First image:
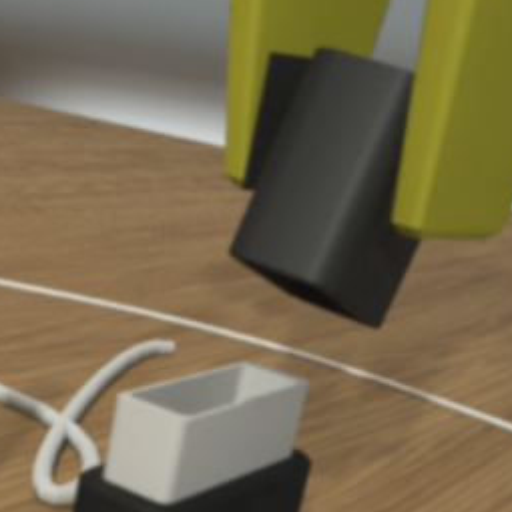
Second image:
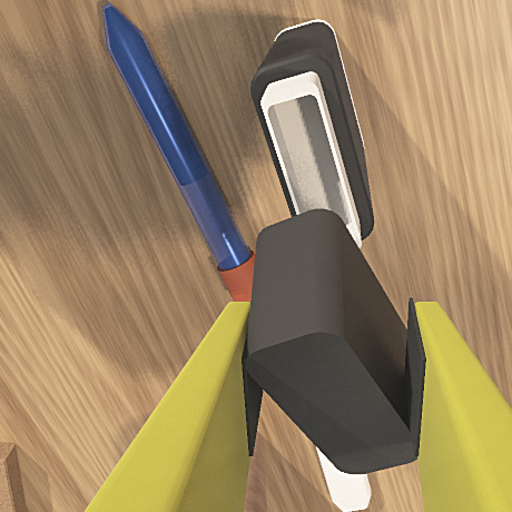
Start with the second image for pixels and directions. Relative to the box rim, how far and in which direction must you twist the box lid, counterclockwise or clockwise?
Twist it 9.3° clockwise.
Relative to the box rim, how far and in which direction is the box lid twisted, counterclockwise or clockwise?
It's twisted 9.3° counterclockwise.
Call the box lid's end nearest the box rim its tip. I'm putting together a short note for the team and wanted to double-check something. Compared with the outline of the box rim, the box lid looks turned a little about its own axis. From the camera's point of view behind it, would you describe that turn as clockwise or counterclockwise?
Counterclockwise
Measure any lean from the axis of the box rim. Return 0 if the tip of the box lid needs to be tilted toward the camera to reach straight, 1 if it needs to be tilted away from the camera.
1
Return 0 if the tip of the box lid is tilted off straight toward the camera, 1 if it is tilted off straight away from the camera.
0
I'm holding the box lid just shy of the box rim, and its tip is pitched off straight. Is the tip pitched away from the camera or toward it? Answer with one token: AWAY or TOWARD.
TOWARD
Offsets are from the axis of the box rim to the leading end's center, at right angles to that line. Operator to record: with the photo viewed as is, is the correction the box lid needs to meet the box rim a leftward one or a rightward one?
Leftward
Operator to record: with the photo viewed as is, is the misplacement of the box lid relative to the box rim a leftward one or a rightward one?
Rightward
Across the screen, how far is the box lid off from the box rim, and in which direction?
4.8 mm to the right
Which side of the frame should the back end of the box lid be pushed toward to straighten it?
Left
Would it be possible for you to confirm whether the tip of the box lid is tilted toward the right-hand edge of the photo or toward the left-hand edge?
It is tilted toward the left-hand edge.
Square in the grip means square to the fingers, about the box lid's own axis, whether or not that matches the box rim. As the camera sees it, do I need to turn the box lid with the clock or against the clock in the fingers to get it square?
with
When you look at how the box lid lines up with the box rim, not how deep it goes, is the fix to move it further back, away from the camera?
No
